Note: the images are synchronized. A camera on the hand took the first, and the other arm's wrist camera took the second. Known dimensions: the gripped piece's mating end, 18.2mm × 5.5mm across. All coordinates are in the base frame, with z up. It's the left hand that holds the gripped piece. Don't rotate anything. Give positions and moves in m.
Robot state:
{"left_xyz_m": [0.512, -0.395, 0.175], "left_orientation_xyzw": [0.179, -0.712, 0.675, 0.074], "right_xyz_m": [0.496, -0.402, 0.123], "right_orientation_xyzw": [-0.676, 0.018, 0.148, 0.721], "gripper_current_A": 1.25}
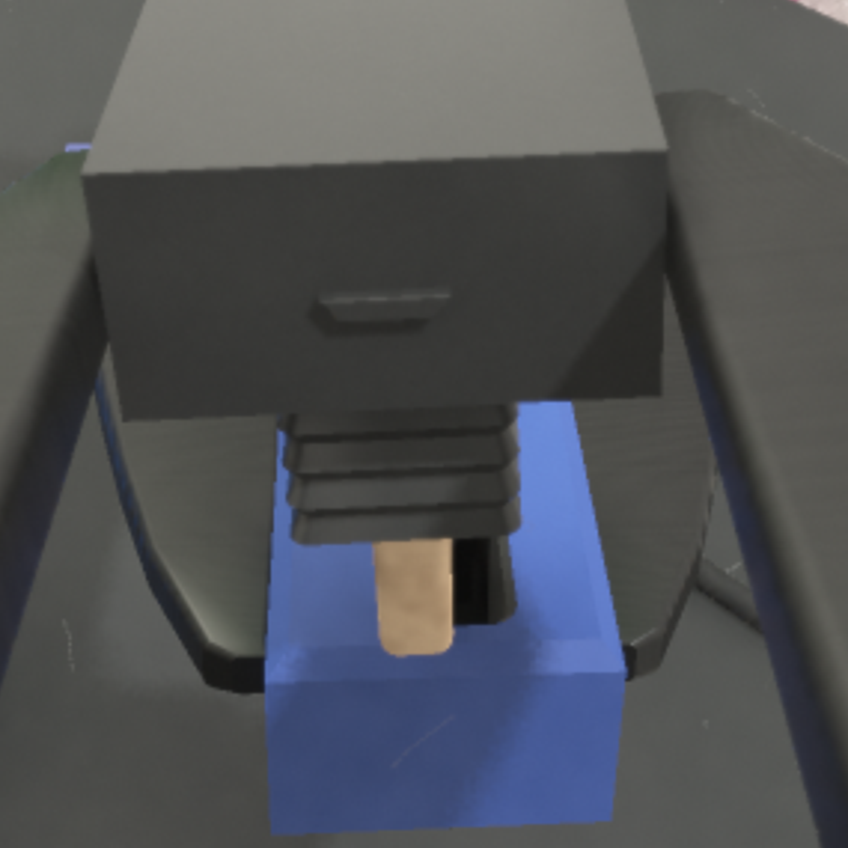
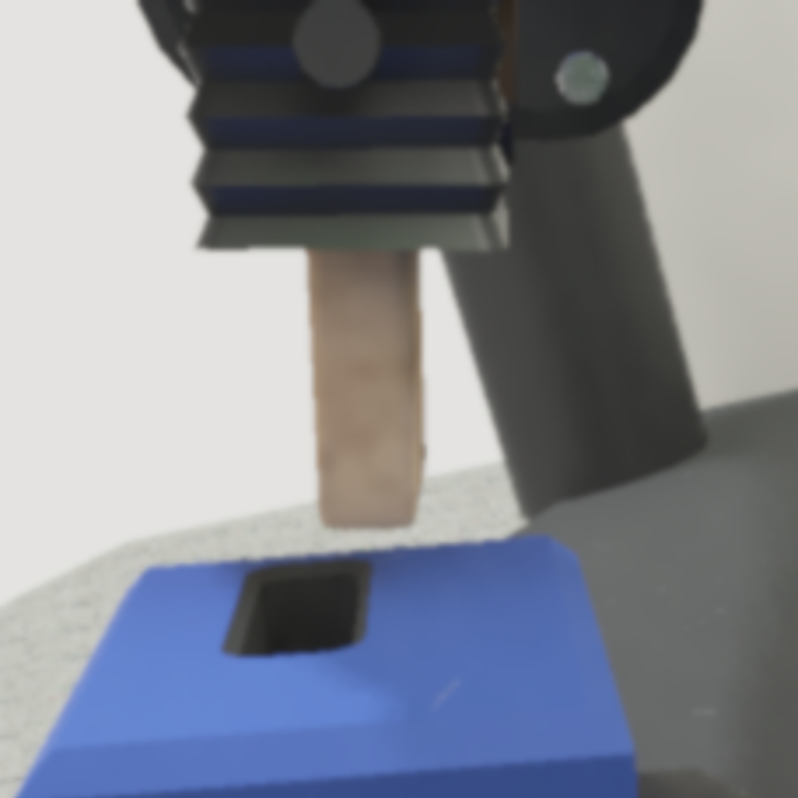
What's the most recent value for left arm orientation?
[0.179, -0.712, 0.675, 0.074]
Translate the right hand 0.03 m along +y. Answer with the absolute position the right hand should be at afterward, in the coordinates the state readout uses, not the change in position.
[0.496, -0.372, 0.123]
